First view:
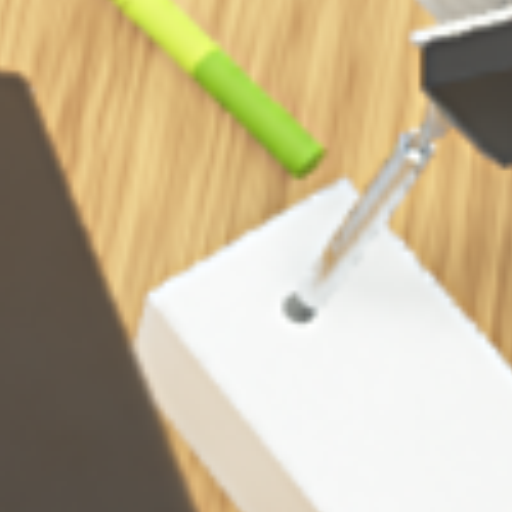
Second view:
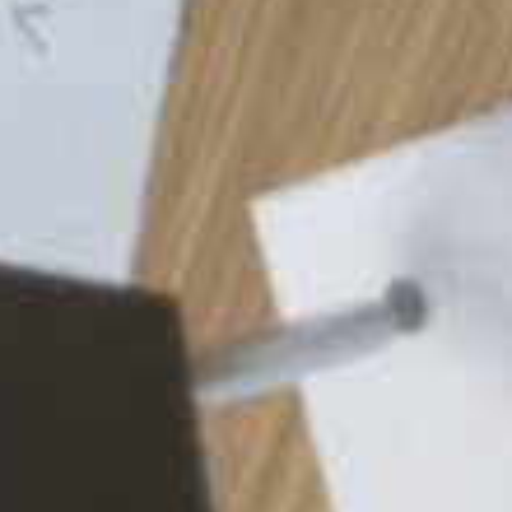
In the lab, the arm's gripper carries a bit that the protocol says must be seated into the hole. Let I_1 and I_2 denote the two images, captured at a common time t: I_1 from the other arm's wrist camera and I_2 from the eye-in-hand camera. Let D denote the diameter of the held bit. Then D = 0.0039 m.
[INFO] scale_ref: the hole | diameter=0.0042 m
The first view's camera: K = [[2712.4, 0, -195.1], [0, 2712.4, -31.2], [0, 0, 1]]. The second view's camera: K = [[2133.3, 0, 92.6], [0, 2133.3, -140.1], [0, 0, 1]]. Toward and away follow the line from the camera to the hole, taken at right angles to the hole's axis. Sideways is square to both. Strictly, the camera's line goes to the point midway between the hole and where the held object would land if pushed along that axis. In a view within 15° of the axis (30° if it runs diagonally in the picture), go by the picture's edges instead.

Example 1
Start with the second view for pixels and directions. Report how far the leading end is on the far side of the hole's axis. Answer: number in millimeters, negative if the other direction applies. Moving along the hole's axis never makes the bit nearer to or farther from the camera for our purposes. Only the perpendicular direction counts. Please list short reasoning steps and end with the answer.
The second view: leading end at [375, 324], hole at [405, 306]
The first view: leading end at [312, 296], hole at [299, 308]
Let g be the gap along the axis, d the offset away from the second view's camera, and s the offset downward in the second view
s ≈ 0.8 mm
In the second view it looks 2.3 mm out along the axis: 0.67 g + 0.74 d = 2.3
In the first view it looks 1.8 mm out along the axis: 0.49 g - 0.7 d - 0.52 s = 1.8
Solving: g = 3.9 mm, d = -0.4 mm
Answer: -0.4

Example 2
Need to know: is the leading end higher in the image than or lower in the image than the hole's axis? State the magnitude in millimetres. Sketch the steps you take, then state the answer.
Leading end at [375, 324], hole at [405, 306]
Gap along the axis ≈ 3.9 mm
Pushed straight in, it lands at [412, 316]
Its miss has a component of 11.1 px toward the bottom of the picture
Scale that way ≈ 14.59 px/mm
Offset = 11.1 / 14.59 = 0.8 mm
Answer: 0.8 mm lower

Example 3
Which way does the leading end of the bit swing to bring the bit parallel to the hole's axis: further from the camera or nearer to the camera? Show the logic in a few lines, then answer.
Leading end at [375, 324]
20 mm back along its center line: [225, 369]
If it were straight, that would be at [163, 374]
The difference has a component of 53.8 px nearer to the camera
At about 10.75 px/mm, that's 53.8 / 10.75 = 5.0 mm
Its tail end leans asin(5.0 / 20) = 14° that way, so its leading end points further from the camera
Answer: nearer
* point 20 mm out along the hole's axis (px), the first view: [330, 222]
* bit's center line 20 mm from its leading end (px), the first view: [383, 193]
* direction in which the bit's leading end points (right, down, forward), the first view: [-0.24, 0.63, 0.74]
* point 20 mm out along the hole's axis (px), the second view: [200, 353]
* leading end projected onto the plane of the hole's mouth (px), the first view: [306, 312]
